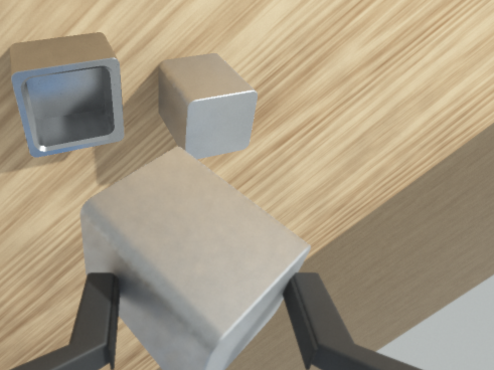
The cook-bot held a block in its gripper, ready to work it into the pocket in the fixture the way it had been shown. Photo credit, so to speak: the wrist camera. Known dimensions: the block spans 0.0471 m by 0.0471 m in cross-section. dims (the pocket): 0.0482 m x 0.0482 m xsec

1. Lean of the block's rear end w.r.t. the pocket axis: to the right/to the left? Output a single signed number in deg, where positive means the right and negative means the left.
23

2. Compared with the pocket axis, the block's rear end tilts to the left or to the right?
Right

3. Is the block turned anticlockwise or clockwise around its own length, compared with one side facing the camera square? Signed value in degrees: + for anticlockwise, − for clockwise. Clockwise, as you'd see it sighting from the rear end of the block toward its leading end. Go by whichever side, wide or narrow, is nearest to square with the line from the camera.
-27

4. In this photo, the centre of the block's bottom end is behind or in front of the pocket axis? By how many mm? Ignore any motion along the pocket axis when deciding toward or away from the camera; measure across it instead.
In front, 10.9 mm

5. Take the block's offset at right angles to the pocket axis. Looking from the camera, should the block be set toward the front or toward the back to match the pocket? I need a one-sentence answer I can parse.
It should be set toward the back.

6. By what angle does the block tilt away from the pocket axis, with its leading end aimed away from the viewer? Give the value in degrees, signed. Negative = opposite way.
-10

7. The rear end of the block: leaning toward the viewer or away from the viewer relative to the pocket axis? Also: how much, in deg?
Away, 10°

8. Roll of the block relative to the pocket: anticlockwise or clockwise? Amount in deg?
Clockwise, 1°

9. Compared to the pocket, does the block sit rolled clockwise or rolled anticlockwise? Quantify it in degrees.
Clockwise, 1°

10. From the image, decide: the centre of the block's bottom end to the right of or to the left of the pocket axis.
Right
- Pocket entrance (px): (73, 110)
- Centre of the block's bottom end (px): (133, 212)
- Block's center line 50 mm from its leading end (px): (234, 310)
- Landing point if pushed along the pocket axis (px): (89, 89)
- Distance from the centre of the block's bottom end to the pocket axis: 16.6 mm
